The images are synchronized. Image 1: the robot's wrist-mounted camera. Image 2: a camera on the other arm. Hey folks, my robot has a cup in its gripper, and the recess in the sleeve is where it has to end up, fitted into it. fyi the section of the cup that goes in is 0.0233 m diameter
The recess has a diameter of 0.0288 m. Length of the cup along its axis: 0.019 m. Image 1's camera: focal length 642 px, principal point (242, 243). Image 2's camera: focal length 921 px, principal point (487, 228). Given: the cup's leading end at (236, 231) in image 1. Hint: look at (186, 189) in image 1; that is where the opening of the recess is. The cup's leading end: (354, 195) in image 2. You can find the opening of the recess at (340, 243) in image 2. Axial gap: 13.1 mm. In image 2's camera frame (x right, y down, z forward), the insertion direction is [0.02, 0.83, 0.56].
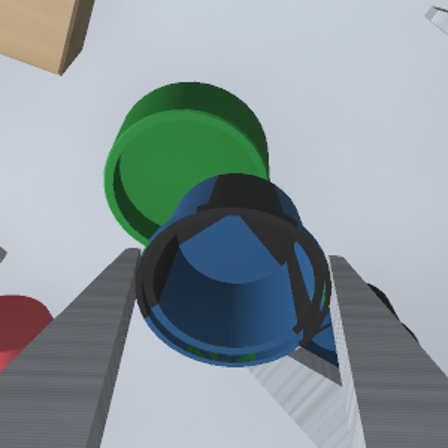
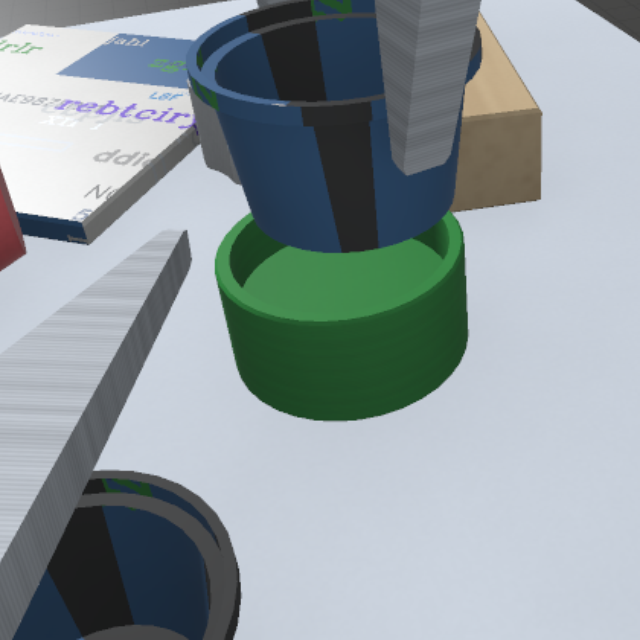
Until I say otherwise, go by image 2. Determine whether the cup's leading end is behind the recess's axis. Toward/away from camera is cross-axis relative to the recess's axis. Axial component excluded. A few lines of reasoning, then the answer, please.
Image 2: leading end at (354, 195), recess at (340, 243)
Image 1: leading end at (236, 231), recess at (186, 189)
Let g be the gap along the axis, d the offset away from image 2's camera, and s the offset to the right in image 2
s ≈ 2.4 mm
In image 2 it looks 5.3 mm out along the axis: 0.83 g + 0.56 d - 0.01 s = 5.3
In image 1 it looks 10.1 mm across the axis (right is positive): -0.98 d + 0.19 s = 10.1
Solving: g = 13.1 mm, d = -9.8 mm
So: no
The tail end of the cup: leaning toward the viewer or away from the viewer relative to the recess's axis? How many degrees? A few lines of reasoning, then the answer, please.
If it were straight, the cup would be seen about 59° from end-on
It's seen about 59° from end-on
Its tail end leans 59 - 59 = 0°
So: 0°
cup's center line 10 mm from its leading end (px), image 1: (234, 262)
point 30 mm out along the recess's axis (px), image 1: (170, 278)
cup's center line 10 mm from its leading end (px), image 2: (344, 117)
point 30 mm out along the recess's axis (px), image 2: (311, 27)
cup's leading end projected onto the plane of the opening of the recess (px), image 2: (364, 285)
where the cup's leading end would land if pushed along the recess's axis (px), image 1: (237, 197)
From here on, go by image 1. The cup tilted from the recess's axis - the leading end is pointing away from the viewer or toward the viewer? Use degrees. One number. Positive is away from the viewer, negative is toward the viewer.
0
